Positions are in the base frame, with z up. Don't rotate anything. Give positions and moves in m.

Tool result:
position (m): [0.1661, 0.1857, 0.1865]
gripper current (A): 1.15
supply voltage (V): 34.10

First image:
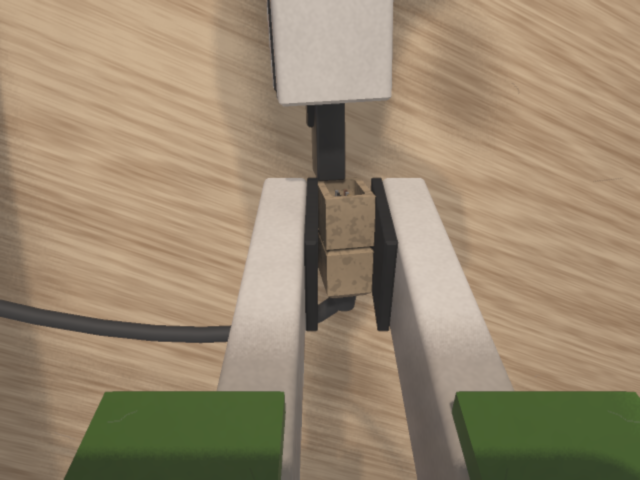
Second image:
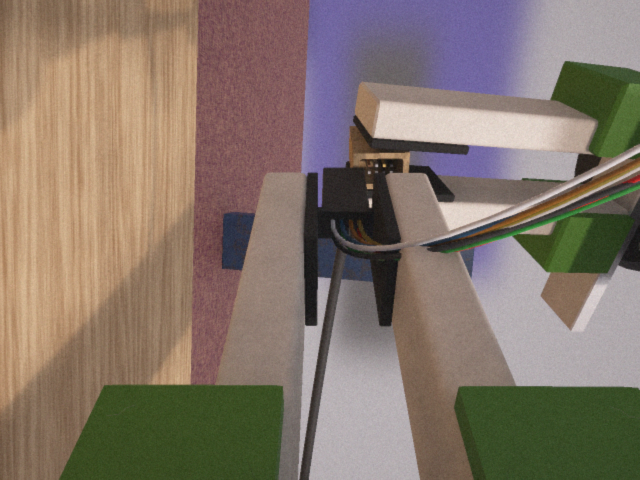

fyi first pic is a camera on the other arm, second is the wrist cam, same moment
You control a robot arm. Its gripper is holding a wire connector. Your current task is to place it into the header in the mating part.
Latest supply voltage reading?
34.10 V
